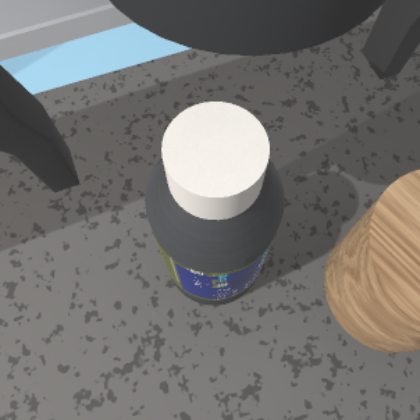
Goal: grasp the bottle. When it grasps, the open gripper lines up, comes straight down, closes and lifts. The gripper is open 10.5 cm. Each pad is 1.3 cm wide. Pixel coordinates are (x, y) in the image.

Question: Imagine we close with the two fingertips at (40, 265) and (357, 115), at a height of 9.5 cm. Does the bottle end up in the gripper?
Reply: Yes
